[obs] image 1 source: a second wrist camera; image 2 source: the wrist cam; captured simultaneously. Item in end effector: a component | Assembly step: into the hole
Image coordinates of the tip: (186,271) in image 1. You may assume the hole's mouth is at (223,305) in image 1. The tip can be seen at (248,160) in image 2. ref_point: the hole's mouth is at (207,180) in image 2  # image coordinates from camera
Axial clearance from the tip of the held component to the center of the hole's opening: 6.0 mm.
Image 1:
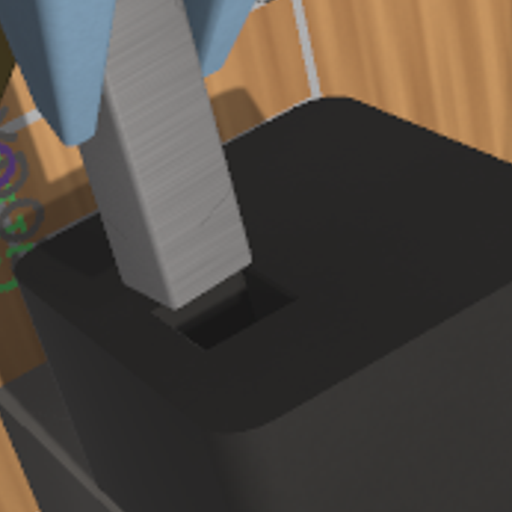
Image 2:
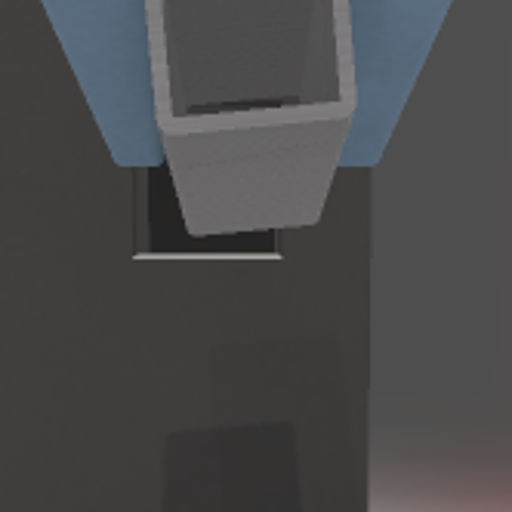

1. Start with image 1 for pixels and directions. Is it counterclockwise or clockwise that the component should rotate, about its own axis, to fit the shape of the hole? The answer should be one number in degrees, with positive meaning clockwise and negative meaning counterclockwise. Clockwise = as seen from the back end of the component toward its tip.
5

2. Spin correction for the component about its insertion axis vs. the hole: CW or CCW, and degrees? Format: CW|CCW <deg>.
CW 5

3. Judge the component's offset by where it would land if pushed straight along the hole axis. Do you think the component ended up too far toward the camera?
Yes

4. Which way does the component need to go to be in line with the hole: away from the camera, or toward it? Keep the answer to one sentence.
It needs to go away from the camera.

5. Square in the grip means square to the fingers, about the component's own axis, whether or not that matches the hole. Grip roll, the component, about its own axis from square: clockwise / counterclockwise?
counterclockwise
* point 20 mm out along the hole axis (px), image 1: (172,126)
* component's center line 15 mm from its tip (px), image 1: (145,132)
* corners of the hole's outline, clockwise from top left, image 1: (154,311), (240,264), (295,297), (205,348)
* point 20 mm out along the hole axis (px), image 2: (202,144)
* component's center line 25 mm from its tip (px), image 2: (248,108)
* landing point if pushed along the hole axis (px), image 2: (247,170)
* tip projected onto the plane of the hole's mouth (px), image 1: (201,321)
